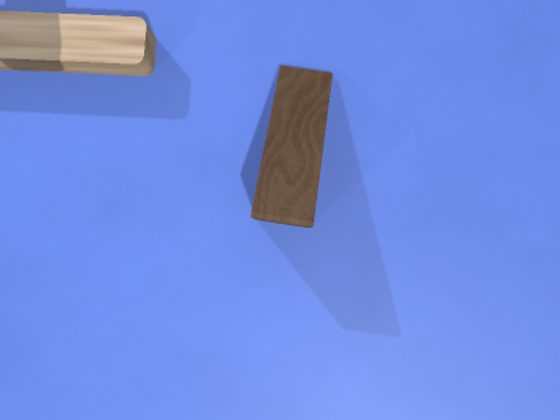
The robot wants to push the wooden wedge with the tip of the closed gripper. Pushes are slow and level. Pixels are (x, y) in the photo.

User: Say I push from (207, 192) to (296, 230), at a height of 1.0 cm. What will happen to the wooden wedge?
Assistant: It slides, and turns counterclockwise by about 30° (seen from above).
